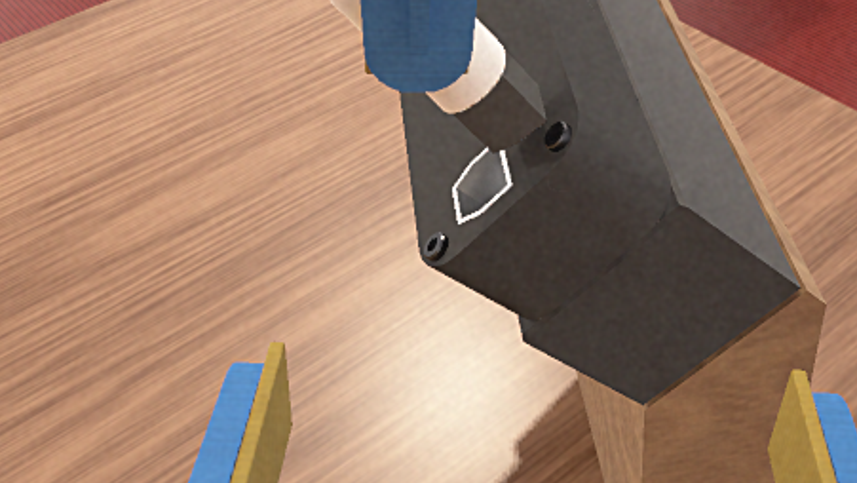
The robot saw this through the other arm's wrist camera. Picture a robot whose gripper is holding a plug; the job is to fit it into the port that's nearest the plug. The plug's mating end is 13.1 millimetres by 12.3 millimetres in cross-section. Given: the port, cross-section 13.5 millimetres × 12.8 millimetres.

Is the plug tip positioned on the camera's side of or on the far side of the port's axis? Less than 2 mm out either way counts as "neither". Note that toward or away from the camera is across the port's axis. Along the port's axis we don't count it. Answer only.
camera's side

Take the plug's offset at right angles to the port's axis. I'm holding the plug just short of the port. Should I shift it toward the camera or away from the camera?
I should shift it away from the camera.

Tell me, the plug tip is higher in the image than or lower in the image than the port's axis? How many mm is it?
13.7 mm higher

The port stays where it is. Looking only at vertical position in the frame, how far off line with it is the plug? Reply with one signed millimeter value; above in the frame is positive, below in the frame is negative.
+13.7 mm

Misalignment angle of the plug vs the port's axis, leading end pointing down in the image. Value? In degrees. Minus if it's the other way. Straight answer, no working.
9.3

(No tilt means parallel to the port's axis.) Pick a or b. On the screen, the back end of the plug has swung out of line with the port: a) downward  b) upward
b
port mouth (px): (480, 183)
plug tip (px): (517, 122)
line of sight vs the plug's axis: 61.9°
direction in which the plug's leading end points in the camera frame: [0.61, 0.60, 0.52]
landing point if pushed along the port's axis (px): (535, 134)
